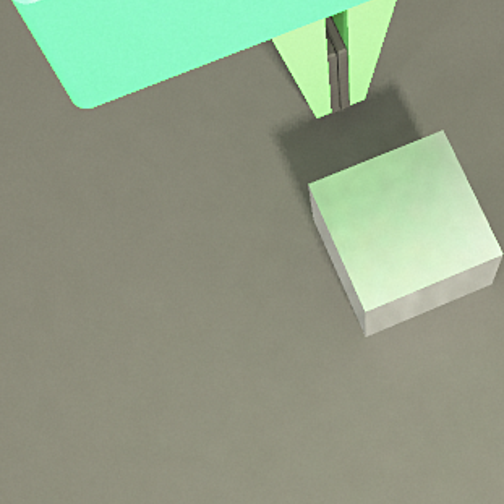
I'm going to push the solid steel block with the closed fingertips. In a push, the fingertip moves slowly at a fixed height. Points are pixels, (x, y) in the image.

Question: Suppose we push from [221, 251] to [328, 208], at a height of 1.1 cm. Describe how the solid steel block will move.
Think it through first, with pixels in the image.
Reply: In the image, it goes mostly right.
The center of mass is at [403, 236].
The push's line passes above the center of mass.
Pushing right, above the center of mass, turns it clockwise.
Answer: It slides, and turns clockwise by about 15° (seen from above).
